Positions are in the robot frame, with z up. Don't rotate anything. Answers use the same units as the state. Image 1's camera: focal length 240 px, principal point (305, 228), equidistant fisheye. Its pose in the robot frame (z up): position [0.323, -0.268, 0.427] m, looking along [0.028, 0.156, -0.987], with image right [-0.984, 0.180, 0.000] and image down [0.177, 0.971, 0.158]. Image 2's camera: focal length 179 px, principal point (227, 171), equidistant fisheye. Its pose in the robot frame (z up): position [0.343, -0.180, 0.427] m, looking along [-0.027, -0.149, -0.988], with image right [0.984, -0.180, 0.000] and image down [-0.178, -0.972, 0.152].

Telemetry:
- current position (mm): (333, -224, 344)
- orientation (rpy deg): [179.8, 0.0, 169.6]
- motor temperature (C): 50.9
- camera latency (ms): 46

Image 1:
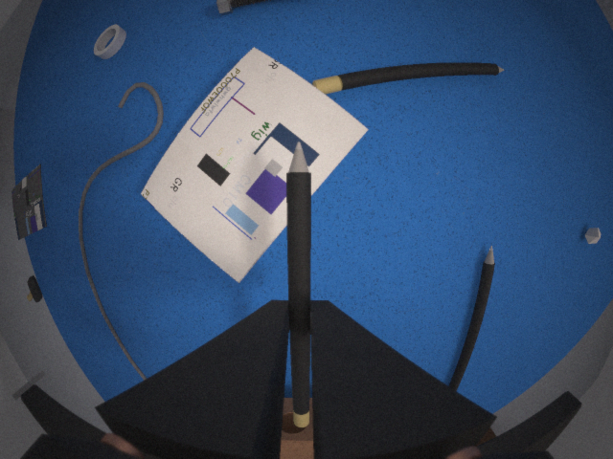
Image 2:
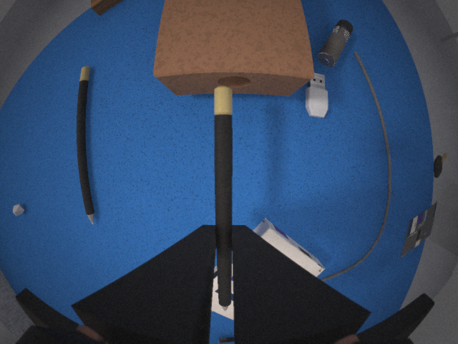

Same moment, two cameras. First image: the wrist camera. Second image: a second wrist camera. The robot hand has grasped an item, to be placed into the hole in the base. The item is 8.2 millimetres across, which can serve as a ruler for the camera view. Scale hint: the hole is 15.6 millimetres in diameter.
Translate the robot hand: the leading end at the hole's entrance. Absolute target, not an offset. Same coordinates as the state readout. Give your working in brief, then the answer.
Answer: Now at (333, -224, 344)
Move by (6, 3, -2)
x: 333 + 6 = 339
y: -224 + 3 = -221
z: 344 - 2 = 342
Answer: (339, -221, 342)

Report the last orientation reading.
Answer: [179.8, 0.0, 169.6]

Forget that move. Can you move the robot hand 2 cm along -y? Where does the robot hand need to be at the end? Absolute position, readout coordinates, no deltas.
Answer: (333, -244, 344)
